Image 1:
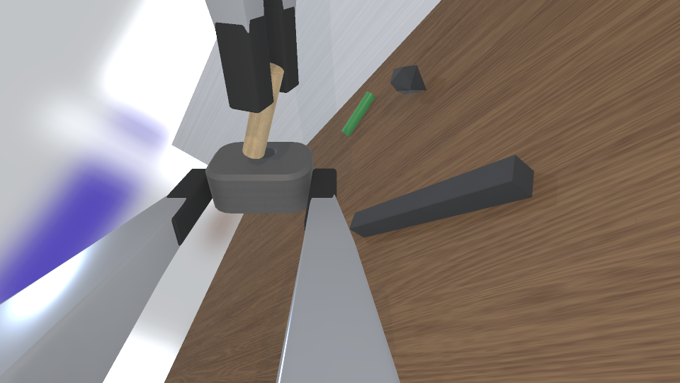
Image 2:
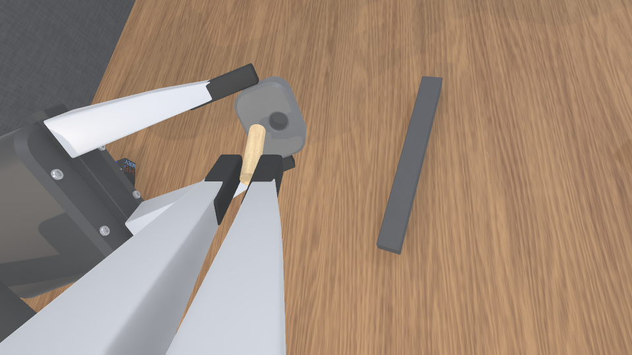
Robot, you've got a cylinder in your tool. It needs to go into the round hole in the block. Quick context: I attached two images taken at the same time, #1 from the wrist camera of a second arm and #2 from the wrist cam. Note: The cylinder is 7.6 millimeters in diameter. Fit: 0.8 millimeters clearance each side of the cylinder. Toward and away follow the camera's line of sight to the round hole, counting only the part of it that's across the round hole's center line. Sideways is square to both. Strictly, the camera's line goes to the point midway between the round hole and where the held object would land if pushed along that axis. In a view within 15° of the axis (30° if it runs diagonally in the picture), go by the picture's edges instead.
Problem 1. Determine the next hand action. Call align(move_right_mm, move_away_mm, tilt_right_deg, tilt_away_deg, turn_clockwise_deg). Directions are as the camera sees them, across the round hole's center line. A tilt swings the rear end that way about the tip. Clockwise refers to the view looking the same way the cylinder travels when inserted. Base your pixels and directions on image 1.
align(3.3, 9.1, -17, 11, 0)

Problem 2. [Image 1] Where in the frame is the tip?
[253, 151]

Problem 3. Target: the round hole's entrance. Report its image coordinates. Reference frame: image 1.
[262, 151]

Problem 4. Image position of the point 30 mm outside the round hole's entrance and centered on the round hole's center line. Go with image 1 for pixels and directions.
[250, 71]

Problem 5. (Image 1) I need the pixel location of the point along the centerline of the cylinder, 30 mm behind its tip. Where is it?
[270, 72]

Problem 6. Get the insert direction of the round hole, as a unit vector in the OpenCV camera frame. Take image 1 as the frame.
[0.00, 0.81, 0.58]

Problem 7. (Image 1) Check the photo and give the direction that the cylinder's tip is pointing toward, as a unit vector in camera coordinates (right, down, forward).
[-0.33, 0.71, 0.62]

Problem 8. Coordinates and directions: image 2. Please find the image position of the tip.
[257, 130]

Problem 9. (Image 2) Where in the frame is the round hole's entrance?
[278, 122]

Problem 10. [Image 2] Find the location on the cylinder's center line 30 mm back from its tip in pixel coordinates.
[249, 177]

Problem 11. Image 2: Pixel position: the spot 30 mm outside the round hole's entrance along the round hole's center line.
[269, 144]

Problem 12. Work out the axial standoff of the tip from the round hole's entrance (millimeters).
5.1 mm

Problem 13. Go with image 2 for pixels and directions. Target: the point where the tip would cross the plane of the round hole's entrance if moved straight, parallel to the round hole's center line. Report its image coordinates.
[259, 127]

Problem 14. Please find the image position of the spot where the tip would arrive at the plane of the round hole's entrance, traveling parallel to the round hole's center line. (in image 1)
[255, 164]
